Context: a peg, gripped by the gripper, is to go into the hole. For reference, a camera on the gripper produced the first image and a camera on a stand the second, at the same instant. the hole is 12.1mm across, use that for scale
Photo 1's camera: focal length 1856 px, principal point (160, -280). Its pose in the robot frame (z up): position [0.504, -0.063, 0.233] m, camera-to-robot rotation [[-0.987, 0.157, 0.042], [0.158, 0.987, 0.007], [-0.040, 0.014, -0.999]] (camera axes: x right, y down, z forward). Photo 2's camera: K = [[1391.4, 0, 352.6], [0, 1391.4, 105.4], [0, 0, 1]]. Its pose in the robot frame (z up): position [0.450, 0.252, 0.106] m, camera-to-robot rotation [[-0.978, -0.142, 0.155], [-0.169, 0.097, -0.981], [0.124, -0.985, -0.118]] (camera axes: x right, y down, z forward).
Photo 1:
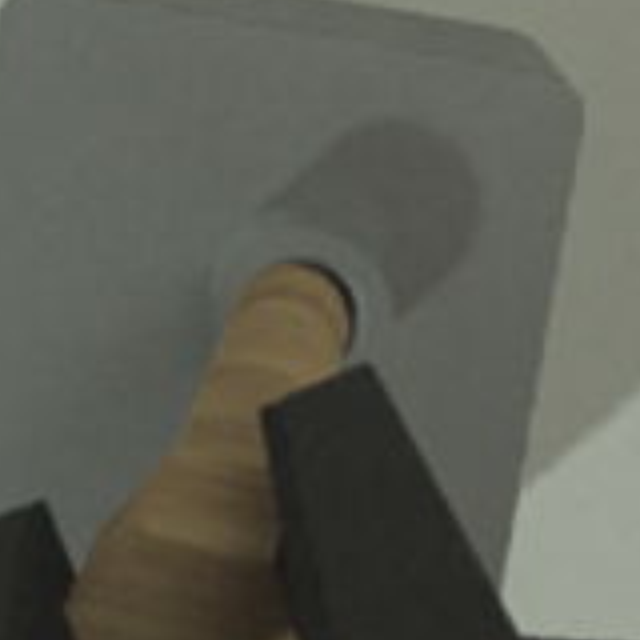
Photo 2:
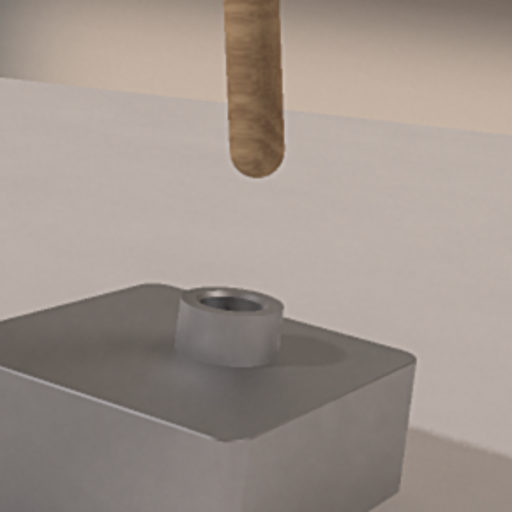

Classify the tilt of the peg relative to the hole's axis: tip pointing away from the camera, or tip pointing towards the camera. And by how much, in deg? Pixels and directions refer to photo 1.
1.8° towards
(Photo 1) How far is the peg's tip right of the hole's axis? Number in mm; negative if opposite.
-0.4
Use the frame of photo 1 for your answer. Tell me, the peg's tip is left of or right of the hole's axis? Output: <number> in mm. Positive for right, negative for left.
-0.4
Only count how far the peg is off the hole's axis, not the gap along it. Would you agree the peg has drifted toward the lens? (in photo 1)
Yes
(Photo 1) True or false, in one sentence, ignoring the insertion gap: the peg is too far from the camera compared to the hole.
False, it is not too far from the camera.
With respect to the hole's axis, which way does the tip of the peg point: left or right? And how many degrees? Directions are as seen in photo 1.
8.6° right
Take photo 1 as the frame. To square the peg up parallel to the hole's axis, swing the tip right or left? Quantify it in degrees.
8.6° left
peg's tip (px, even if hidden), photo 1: (296, 303)
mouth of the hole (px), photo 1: (302, 320)
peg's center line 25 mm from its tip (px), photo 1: (261, 417)
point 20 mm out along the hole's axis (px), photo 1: (310, 390)
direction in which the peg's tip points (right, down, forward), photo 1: [0.19, -0.06, 0.98]
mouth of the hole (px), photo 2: (232, 301)
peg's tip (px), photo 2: (258, 177)
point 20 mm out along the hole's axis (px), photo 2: (244, 196)
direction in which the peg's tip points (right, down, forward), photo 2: [0.03, 0.99, 0.12]
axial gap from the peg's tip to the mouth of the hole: 22.3 mm
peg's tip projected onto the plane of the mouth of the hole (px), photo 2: (244, 290)
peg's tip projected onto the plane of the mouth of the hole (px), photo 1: (289, 234)
